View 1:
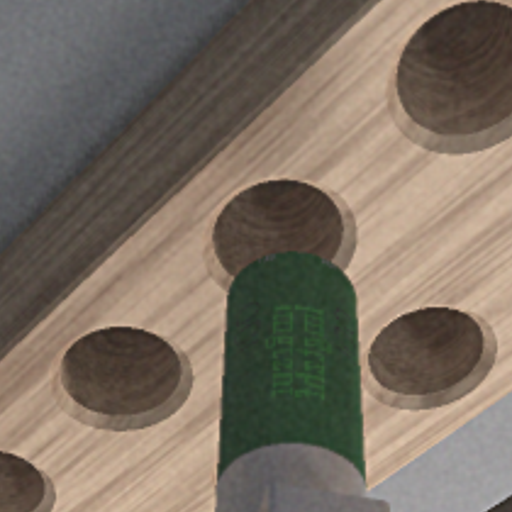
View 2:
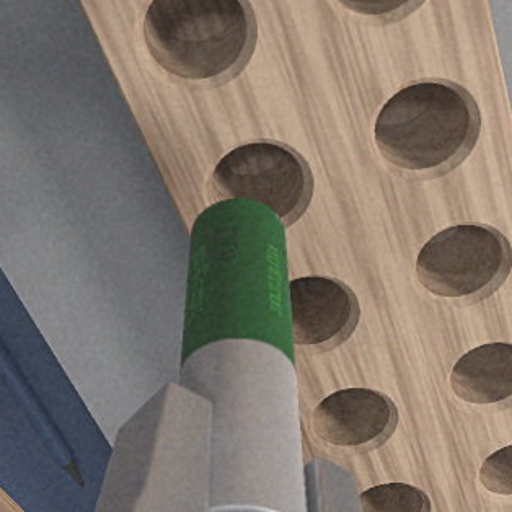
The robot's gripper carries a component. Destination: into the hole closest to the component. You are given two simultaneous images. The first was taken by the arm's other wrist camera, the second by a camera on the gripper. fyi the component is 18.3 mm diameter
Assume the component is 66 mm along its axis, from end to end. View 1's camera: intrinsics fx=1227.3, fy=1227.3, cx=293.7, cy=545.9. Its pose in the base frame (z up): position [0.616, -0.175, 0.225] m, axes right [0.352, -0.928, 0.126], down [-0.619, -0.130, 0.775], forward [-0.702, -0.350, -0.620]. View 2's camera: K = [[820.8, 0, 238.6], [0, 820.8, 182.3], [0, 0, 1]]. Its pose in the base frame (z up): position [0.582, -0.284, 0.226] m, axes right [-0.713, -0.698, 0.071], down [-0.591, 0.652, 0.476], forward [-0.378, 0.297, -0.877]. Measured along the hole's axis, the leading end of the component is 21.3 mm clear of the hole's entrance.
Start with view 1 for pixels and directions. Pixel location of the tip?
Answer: [291, 303]
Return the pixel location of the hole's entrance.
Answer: [279, 243]
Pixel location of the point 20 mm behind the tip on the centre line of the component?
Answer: [291, 402]
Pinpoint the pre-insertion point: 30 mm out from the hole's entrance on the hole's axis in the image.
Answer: [305, 377]
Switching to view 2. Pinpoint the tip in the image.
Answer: [238, 235]
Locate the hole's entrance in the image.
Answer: [258, 188]
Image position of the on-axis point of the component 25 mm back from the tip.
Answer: [237, 327]
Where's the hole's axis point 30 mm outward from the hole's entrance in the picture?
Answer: [273, 267]
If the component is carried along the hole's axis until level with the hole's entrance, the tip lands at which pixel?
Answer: [231, 182]
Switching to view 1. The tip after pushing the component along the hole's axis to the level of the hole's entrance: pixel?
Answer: [274, 211]
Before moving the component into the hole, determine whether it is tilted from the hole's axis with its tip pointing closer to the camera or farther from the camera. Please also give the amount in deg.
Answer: 2.3° farther
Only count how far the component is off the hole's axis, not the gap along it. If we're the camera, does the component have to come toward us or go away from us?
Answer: away from us
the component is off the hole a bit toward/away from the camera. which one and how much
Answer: toward, 6 mm
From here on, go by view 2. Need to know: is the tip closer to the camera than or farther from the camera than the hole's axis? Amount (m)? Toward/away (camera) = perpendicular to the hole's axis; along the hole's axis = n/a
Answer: 0.003 m closer
